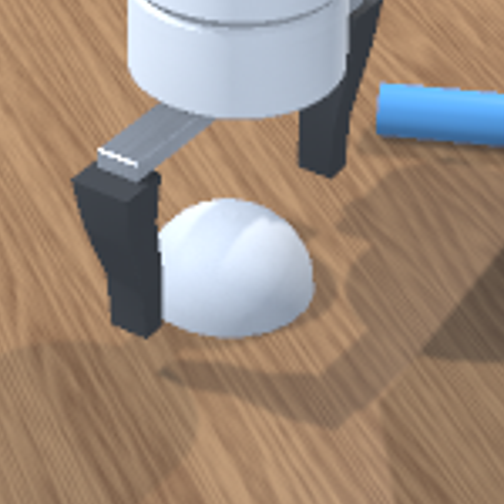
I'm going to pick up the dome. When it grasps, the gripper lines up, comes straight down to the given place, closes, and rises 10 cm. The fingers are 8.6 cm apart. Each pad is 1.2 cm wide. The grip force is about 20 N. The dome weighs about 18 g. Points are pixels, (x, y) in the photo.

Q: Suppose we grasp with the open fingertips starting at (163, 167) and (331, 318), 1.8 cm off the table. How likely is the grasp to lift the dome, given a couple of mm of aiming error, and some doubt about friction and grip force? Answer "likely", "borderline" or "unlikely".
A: unlikely
